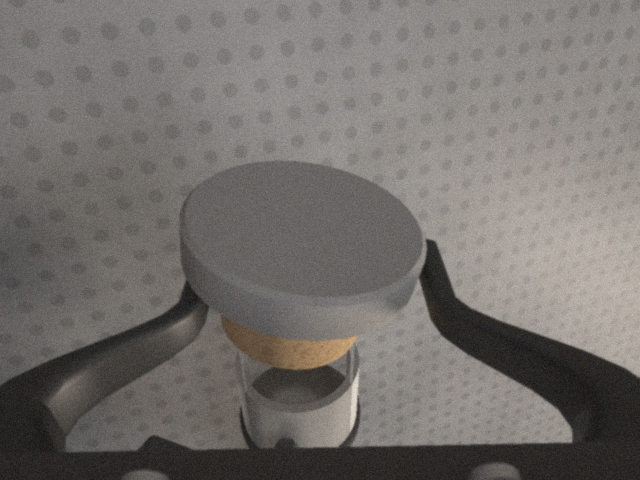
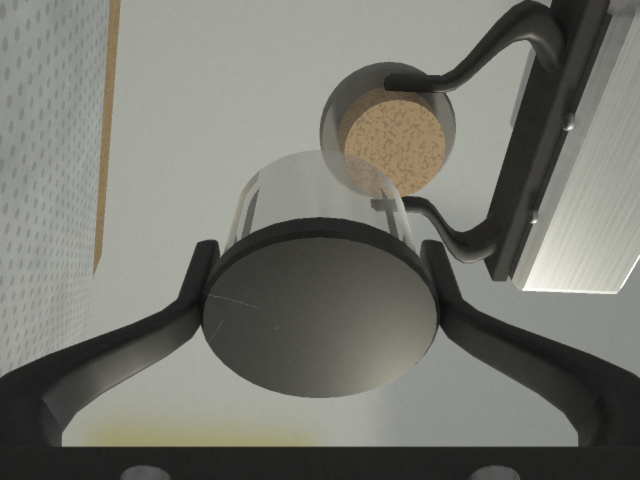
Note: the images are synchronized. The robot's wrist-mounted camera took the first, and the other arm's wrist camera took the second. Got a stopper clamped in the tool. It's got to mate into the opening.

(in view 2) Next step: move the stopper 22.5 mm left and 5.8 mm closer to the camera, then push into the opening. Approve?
Not yet. Swing the stopper's rear end 9.2 degrees closer to the camera, pivoting on its leading end. Then make that move, and slide it straight in.
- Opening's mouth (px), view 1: (297,357)
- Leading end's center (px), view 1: (291,312)
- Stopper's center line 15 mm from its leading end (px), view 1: (299,260)
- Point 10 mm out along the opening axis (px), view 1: (296,336)
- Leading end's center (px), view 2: (394,151)
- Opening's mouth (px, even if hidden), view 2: (320,228)
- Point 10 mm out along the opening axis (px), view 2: (320,205)
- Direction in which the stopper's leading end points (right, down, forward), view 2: [0.00, 0.46, -0.89]
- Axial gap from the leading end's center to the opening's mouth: 43.2 mm
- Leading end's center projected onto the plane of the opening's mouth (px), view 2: (418,233)
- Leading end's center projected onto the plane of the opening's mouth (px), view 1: (298,423)
